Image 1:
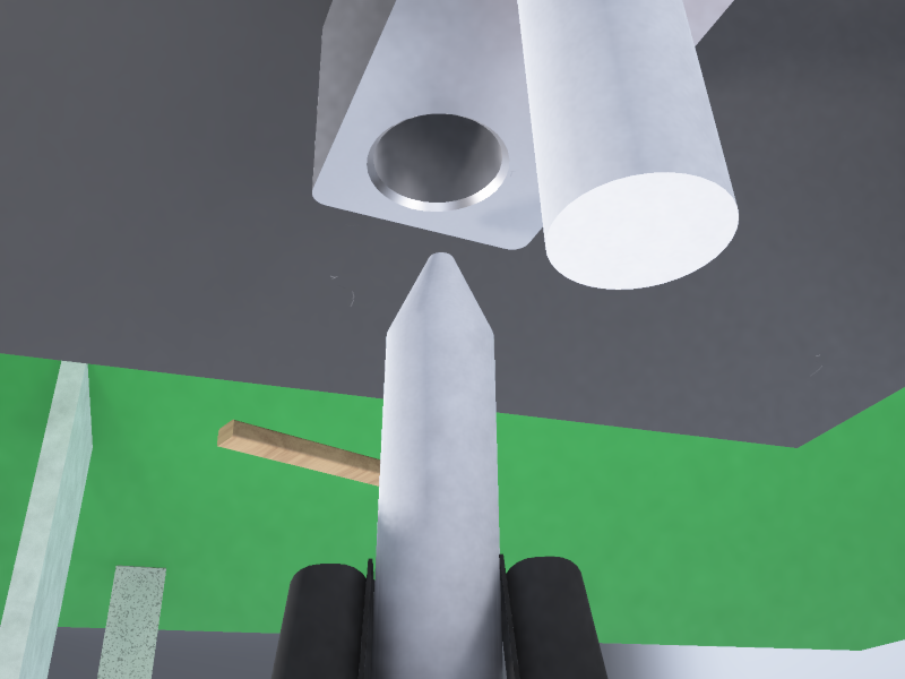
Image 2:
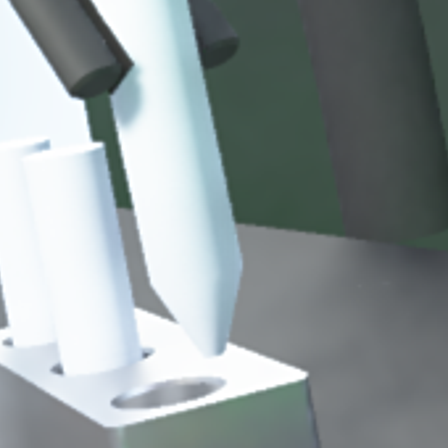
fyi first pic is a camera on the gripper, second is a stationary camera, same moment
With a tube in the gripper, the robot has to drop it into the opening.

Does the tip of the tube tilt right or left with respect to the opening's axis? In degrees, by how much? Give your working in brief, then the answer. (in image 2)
Tip at [214, 354]
50 mm back along its center line: [163, 120]
If it were straight, that would be at [170, 118]
The difference has a component of 7.1 px left
At about 4.89 px/mm, that's 7.1 / 4.89 = 1.5 mm
Its tail end leans asin(1.5 / 50) = 2° that way, so its tip points right
Final answer: right, 2 degrees
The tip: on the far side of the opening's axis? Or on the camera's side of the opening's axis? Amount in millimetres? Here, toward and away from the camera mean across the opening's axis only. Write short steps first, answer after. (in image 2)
Image 2: tip at [214, 354], opening at [169, 392]
Image 1: tip at [441, 259], opening at [438, 166]
Let g be the gap along the axis, d the offset away from image 2's camera, and s the offset to the right in image 2
s ≈ 10.8 mm
In image 2 it looks 5.9 mm out along the axis: 0.98 g + 0.22 d = 5.9
In image 1 it looks 17.5 mm out along the axis: 0.74 g - 0.5 d + 0.45 s = 17.5
Solving: g = 8.8 mm, d = -12.3 mm
Final answer: camera's side, 12.3 mm
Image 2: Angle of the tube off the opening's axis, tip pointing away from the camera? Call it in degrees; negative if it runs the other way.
1
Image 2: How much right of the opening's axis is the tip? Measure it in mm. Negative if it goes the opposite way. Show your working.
Tip at [214, 354], opening at [169, 392]
Gap along the axis ≈ 8.9 mm
Pushed straight in, it lands at [221, 396]
Its miss has a component of 51.2 px right
Scale that way ≈ 4.74 px/mm
Offset = 51.2 / 4.74 = 10.8 mm
Final answer: 10.8
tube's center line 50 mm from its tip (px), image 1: [438, 513]
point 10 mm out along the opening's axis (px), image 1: [439, 209]
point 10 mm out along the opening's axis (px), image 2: [160, 347]
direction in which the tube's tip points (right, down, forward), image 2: [0.21, 0.97, 0.13]
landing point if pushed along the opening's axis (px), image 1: [439, 223]
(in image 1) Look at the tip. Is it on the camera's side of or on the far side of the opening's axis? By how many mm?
far side, 16.3 mm
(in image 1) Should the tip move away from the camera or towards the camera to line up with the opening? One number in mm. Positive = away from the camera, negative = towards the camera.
-16.3
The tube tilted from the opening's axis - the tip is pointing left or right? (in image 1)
right
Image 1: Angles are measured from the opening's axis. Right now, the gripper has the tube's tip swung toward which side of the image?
Right
